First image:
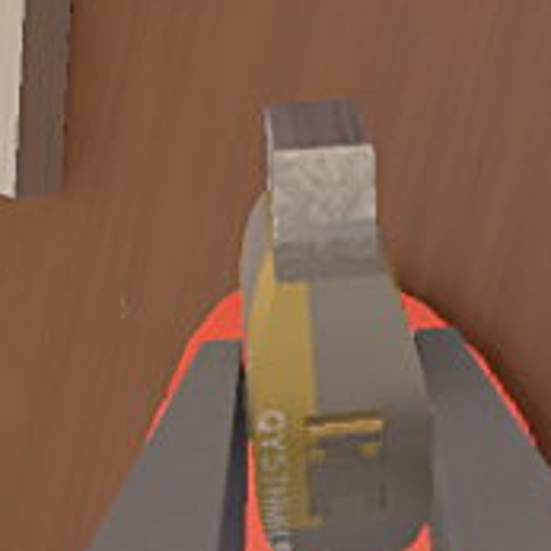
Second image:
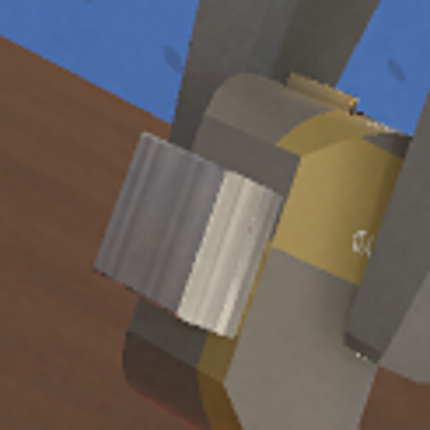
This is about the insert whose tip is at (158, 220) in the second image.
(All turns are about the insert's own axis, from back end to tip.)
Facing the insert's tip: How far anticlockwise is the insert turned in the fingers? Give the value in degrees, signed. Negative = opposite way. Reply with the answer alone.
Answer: +4
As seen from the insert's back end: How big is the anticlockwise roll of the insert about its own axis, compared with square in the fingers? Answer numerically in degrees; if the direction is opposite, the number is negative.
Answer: -4
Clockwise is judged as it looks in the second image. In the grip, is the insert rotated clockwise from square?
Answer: No
